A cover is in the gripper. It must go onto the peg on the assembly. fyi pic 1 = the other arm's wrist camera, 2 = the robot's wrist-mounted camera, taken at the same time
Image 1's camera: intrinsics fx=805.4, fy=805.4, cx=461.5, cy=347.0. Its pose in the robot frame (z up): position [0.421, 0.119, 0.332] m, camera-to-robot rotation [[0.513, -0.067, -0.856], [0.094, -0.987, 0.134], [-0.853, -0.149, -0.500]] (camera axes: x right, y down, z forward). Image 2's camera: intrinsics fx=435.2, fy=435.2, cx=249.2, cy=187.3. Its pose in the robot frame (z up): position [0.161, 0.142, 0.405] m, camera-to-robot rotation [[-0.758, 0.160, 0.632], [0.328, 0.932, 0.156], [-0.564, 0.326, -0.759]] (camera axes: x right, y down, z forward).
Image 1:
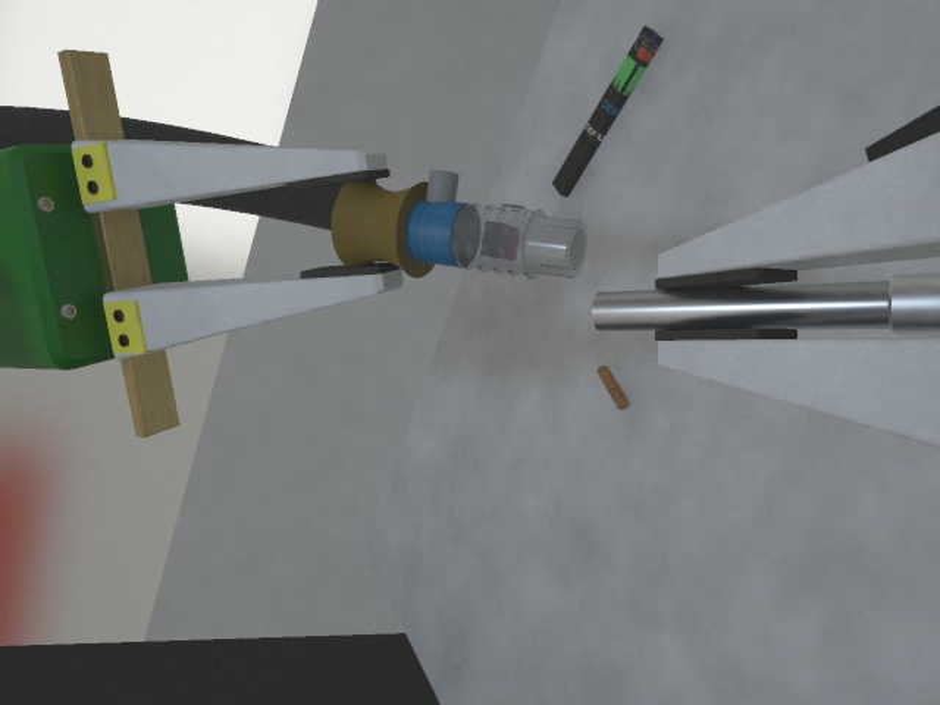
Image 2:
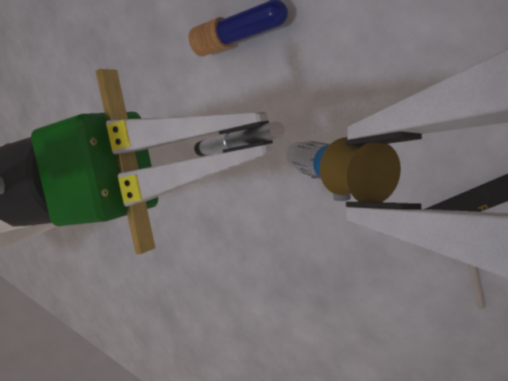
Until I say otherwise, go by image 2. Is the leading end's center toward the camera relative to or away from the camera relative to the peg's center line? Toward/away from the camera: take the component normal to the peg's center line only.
Away
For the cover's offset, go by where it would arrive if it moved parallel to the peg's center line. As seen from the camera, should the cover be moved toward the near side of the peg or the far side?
near
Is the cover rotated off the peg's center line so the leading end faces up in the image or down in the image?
Up
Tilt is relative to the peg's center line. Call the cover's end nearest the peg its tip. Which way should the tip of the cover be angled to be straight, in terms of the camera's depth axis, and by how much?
Toward the camera, 7°
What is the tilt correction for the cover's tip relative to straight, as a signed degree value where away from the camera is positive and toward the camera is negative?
-7°
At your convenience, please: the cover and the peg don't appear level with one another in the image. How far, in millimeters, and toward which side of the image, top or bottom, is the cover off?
Toward the bottom, 14.6 mm
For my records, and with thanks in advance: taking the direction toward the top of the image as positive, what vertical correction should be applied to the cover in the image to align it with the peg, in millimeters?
+14.6 mm
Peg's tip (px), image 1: (600, 311)
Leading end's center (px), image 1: (577, 249)
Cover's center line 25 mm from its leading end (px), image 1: (481, 237)
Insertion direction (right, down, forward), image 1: [0.83, 0.00, -0.56]
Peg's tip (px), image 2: (277, 129)
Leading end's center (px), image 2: (298, 155)
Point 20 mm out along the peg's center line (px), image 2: (298, 124)
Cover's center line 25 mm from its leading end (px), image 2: (324, 161)
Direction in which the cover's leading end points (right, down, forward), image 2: [-0.37, -0.18, 0.91]
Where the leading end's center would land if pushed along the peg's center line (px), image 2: (289, 156)
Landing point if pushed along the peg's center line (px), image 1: (609, 247)
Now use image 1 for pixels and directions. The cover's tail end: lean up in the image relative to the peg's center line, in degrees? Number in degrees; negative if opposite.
10
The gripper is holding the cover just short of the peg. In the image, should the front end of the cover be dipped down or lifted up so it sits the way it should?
up
